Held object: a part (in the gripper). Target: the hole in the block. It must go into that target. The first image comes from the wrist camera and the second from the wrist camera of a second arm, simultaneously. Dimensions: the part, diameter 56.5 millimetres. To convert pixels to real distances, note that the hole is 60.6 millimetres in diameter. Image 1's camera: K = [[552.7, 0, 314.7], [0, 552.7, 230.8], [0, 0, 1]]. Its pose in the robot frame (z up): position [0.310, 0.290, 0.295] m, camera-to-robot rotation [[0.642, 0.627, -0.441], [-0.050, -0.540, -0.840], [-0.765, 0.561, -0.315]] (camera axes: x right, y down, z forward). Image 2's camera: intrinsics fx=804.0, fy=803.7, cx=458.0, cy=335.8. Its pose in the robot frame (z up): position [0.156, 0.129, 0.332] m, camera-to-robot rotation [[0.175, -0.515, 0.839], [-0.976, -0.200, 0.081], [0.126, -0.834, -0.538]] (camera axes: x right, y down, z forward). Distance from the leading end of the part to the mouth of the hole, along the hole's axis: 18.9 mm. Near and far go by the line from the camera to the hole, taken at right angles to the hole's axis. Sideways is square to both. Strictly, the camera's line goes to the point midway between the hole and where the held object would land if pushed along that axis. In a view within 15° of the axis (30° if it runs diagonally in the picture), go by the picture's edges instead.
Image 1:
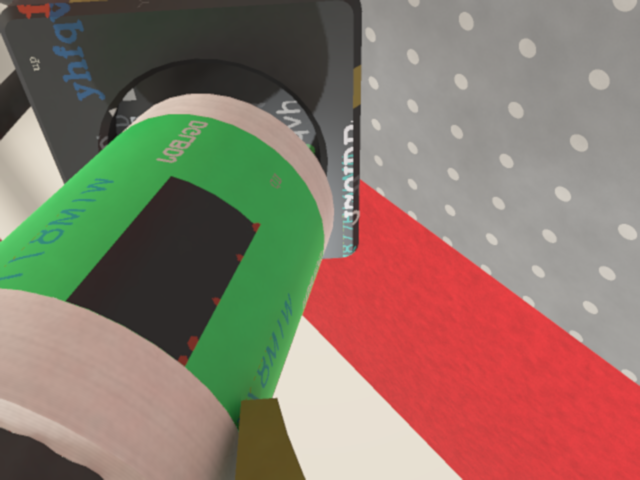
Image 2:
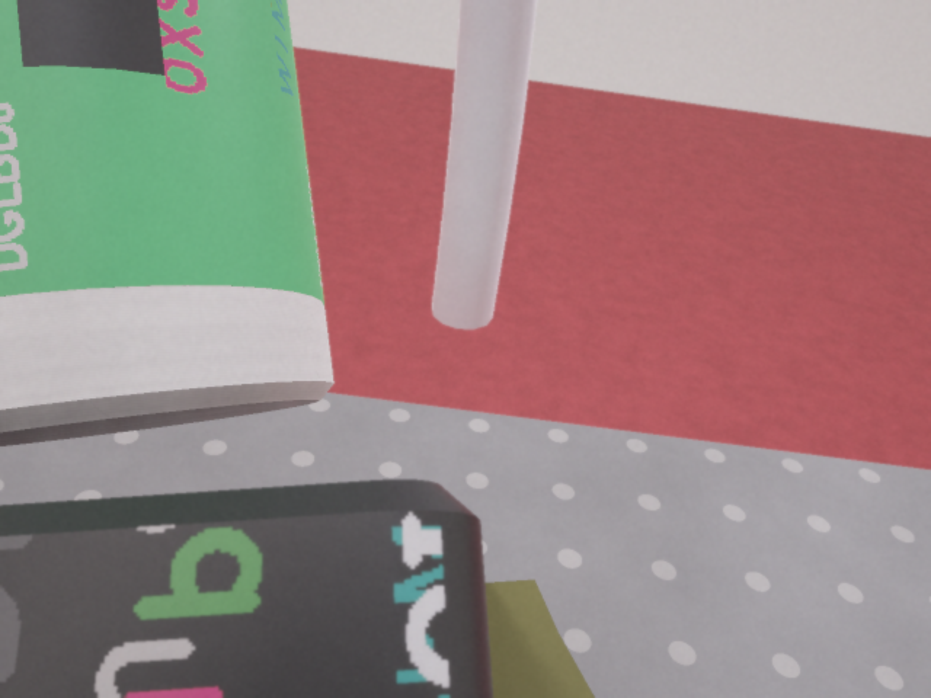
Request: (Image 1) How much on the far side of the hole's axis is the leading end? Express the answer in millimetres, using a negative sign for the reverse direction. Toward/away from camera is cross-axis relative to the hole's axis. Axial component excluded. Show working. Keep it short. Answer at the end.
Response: Image 1: leading end at x=227, y=195, hole at x=215, y=166
Image 2: leading end at x=112, y=427, hole at x=109, y=577
Let g be the gap along the axis, d the offset away from image 1's camera, and s the offset to the right in image 1
s ≈ 4.3 mm
In image 1 it looks 6.6 mm out along the axis: 0.57 g + 0.82 d - 0.02 s = 6.6
In image 2 it looks 18.2 mm out along the axis: 1.0 g + 0.06 d - 0.08 s = 18.2
Solving: g = 18.8 mm, d = -4.9 mm
=> -4.9
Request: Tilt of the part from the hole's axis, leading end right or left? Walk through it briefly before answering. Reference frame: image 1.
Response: Leading end at x=227, y=195
50 mm back along its center line: x=132, y=340
If it were straight, that would be at x=208, y=356
The difference has a component of 78.0 px left
At about 5.47 px/mm, that's 78.0 / 5.47 = 14.3 mm
Its back end leans asin(14.3 / 50) = 17° that way, so its leading end points right
=> Right
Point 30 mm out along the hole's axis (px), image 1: x=204, y=236
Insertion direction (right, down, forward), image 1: [-0.05, -0.66, 0.75]
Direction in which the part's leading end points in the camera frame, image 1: [0.24, -0.59, 0.77]
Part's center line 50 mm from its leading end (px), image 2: x=75, y=51
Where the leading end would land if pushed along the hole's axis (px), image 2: x=97, y=583
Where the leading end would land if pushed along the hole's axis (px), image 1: x=232, y=154
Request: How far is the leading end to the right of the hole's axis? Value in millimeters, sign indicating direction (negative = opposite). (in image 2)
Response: -1.2
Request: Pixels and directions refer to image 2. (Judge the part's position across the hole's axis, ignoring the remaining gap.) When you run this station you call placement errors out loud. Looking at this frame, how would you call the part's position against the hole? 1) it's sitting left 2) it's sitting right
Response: 1
